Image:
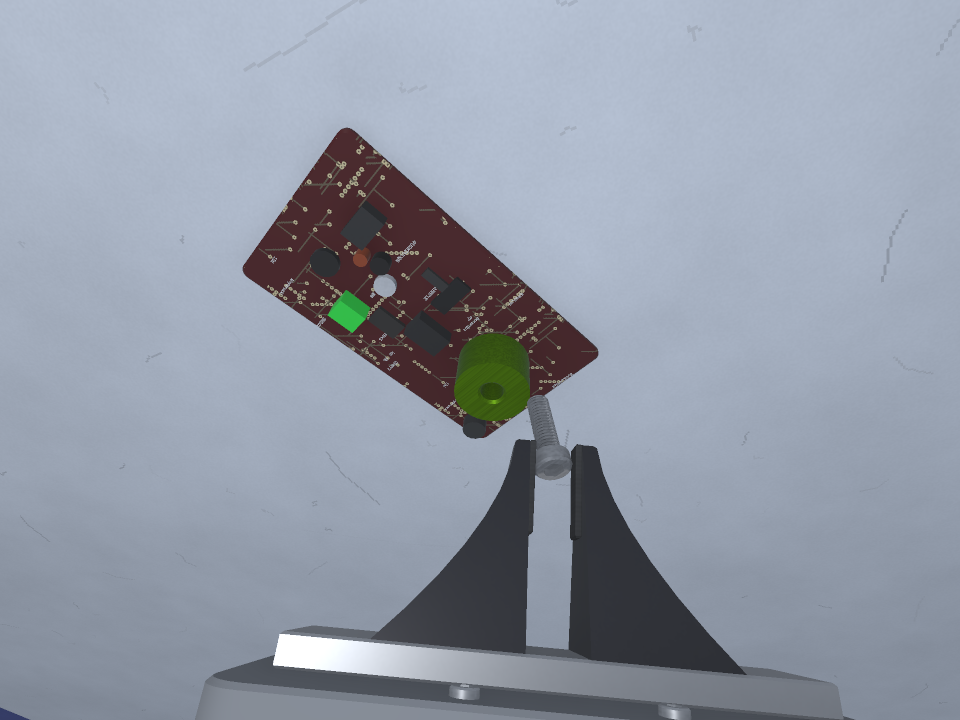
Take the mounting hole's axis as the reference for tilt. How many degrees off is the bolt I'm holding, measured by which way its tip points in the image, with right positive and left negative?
-8.3°
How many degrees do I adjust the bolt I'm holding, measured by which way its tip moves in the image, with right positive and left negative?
8.3°
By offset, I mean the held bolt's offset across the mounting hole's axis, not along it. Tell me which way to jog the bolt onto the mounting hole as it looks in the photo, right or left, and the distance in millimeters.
Left, 12.3 millimeters
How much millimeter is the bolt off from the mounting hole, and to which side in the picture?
12.3 mm to the right
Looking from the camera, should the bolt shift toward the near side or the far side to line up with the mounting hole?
Near side
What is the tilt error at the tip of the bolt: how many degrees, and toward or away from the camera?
4.9° toward the camera
